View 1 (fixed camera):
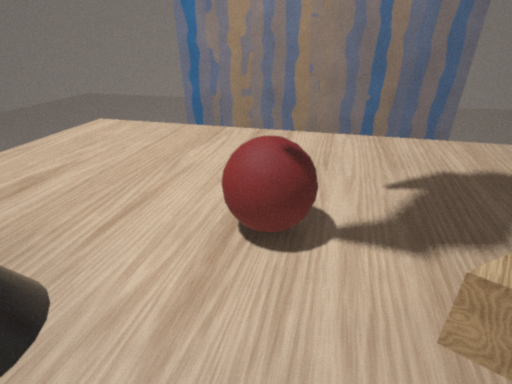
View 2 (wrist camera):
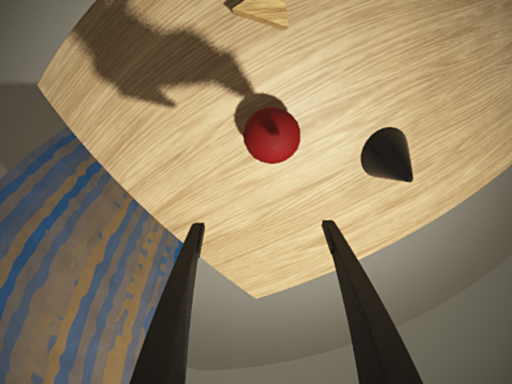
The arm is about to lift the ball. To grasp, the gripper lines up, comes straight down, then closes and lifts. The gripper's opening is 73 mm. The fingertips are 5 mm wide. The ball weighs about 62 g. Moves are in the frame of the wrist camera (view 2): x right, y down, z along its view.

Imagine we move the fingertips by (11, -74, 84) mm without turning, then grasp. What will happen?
It's held firmly, and lifts cleanly.
